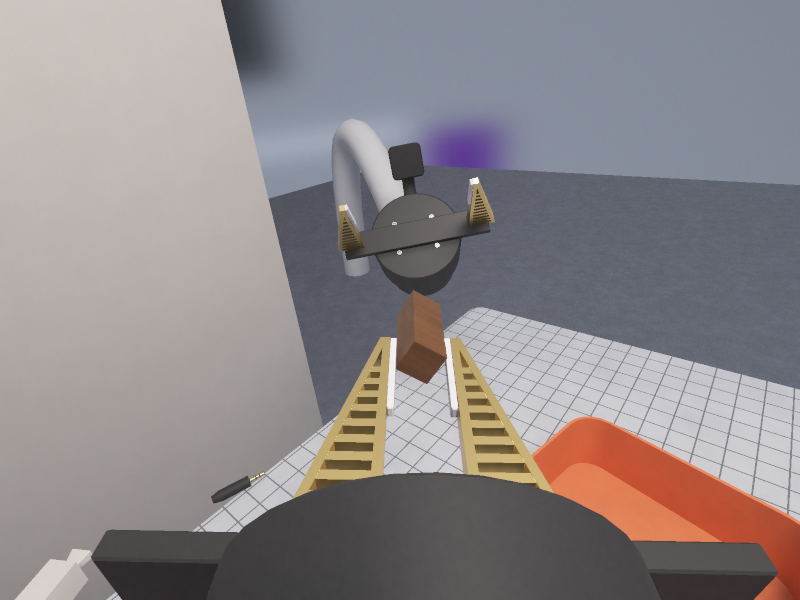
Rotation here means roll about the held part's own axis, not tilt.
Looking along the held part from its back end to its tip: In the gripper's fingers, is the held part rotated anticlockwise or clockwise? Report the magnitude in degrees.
Clockwise, 30.2°

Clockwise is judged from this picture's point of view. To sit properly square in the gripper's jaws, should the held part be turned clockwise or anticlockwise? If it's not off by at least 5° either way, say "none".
Anticlockwise
